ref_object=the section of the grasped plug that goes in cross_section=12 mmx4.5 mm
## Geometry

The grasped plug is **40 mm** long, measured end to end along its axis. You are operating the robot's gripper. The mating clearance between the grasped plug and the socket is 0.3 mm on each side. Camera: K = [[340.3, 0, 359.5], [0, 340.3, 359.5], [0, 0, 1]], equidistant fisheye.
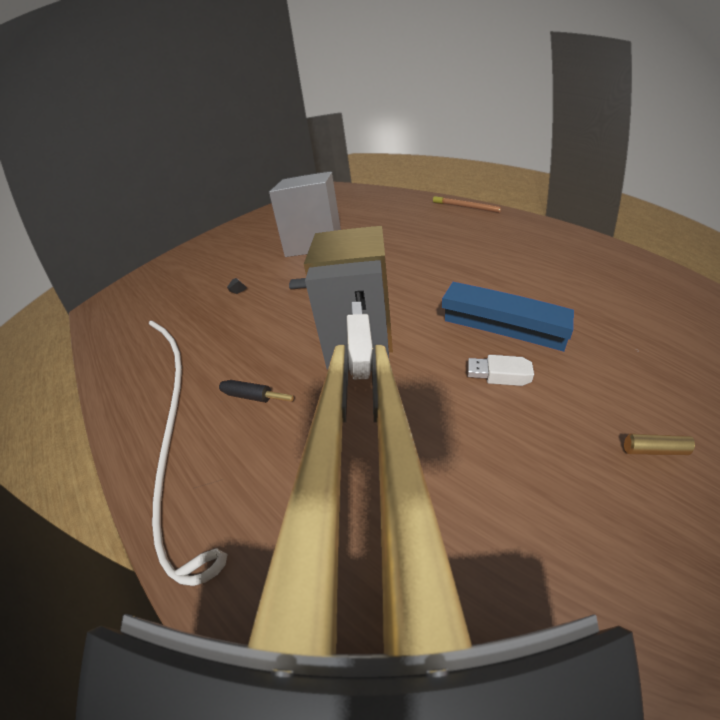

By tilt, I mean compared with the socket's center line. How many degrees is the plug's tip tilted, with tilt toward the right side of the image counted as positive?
-5°
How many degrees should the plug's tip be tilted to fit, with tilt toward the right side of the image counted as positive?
5°
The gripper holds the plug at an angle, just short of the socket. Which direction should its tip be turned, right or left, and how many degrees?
Right, 5 degrees
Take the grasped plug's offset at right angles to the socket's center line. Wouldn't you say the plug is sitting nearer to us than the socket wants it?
Yes
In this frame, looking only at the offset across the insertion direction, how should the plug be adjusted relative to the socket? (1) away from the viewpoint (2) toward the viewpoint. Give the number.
1
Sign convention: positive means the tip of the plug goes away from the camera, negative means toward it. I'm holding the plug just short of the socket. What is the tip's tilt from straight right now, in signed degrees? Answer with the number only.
-4
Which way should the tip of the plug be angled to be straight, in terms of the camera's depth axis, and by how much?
Away from the camera, 4°
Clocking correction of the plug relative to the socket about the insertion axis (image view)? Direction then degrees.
CCW 7 deg
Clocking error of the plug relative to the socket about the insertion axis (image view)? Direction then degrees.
CW 7 deg
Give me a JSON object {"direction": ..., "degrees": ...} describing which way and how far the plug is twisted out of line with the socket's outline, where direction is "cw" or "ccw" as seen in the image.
{"direction": "cw", "degrees": 7}
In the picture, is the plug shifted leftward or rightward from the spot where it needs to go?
It's shifted leftward.
